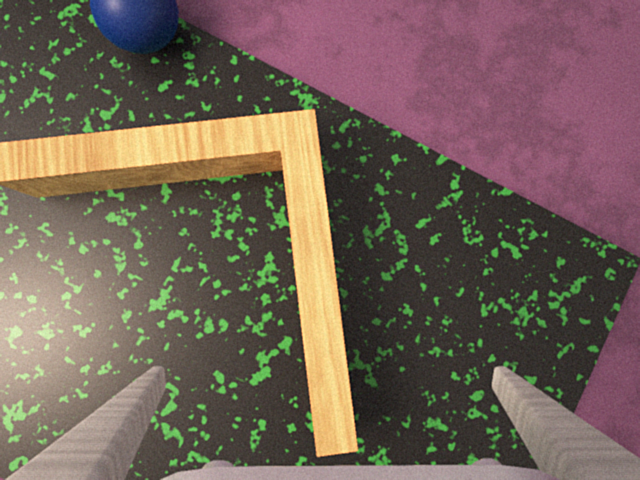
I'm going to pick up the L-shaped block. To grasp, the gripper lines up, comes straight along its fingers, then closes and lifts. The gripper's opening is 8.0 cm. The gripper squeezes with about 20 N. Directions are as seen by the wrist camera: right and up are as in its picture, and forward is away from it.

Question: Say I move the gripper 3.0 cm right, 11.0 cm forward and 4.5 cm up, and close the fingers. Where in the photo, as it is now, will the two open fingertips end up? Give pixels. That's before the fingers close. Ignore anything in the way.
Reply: [304, 215] and [467, 217]

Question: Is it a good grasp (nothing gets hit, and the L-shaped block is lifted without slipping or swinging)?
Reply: No

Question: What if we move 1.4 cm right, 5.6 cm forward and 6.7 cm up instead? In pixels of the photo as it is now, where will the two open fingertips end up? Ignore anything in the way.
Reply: [254, 147] and [472, 150]

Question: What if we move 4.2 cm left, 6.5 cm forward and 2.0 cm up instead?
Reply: [112, 273] and [320, 275]

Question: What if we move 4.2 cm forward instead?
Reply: [208, 338] and [445, 338]

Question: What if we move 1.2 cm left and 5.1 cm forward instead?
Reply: [180, 333] and [405, 333]

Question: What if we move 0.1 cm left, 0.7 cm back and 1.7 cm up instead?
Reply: [149, 311] and [499, 312]

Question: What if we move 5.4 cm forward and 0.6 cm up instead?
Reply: [216, 313] and [436, 314]

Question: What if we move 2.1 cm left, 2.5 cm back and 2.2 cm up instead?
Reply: [5, 299] and [435, 301]
